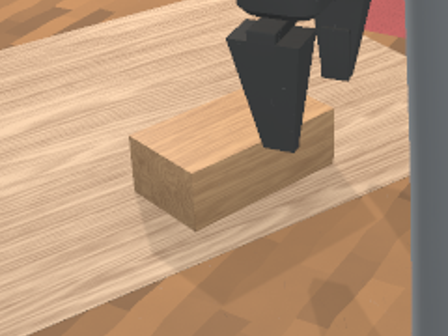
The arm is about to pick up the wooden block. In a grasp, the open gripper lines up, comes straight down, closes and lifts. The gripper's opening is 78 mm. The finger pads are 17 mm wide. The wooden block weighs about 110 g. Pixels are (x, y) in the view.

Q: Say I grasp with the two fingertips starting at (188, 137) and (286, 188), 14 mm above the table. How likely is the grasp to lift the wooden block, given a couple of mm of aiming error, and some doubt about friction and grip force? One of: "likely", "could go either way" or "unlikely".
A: likely
